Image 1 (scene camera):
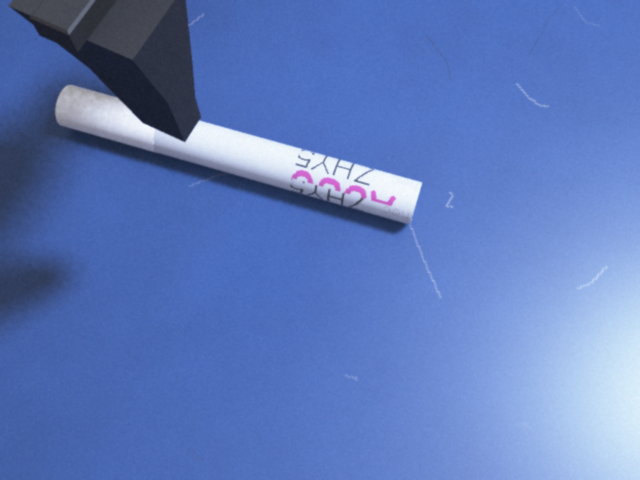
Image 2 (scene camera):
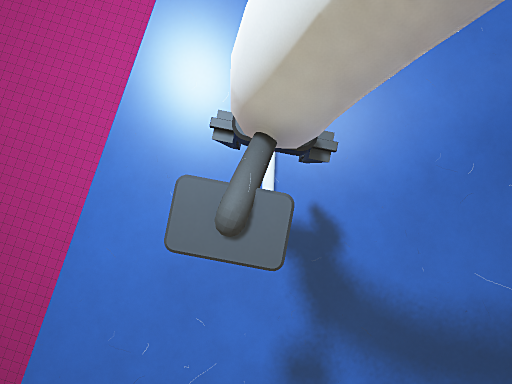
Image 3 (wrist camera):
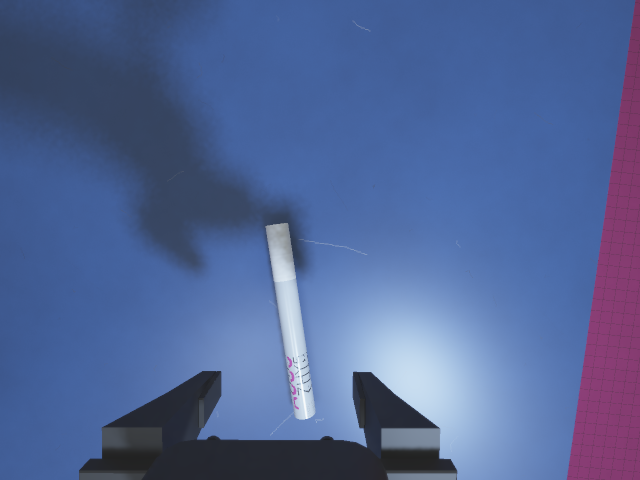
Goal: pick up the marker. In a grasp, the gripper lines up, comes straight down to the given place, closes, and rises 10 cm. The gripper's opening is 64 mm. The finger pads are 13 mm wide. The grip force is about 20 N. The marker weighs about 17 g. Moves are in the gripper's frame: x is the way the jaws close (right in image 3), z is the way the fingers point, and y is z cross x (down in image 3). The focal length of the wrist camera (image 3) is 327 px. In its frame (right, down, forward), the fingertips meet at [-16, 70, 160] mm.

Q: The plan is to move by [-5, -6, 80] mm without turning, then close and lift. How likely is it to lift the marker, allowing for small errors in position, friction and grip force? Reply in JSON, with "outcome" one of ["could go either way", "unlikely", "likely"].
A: {"outcome": "likely"}
